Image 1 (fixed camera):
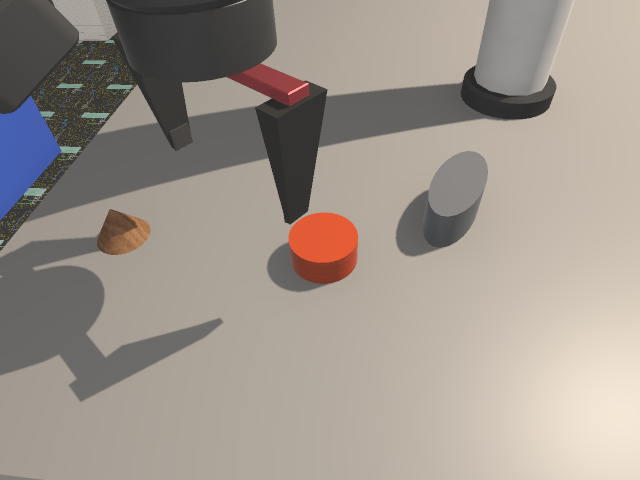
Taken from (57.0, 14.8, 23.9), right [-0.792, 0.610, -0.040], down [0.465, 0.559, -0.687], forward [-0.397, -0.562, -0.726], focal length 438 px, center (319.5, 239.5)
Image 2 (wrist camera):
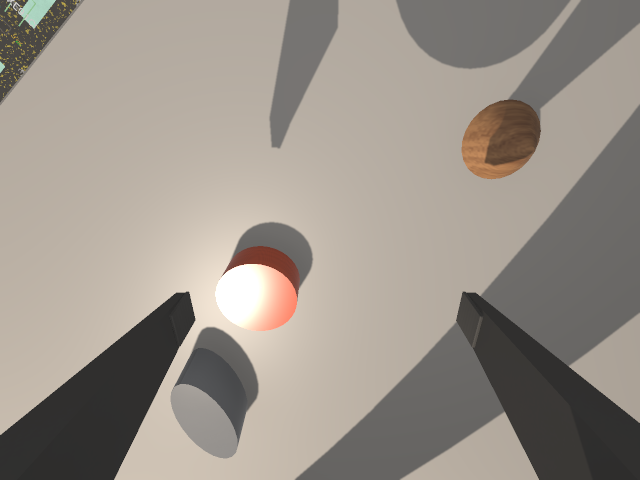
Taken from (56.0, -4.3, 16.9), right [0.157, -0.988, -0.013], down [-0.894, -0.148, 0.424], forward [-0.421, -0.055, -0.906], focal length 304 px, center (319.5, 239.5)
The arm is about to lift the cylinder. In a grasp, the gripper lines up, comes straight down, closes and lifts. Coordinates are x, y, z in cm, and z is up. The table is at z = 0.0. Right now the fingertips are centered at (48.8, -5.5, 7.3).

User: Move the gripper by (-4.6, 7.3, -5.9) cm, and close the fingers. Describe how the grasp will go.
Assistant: A finger hits the cylinder on the way in.

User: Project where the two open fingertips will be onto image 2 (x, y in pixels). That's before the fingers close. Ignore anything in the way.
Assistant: (112, 290) and (279, 290)

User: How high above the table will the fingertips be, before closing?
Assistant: 1.4 cm
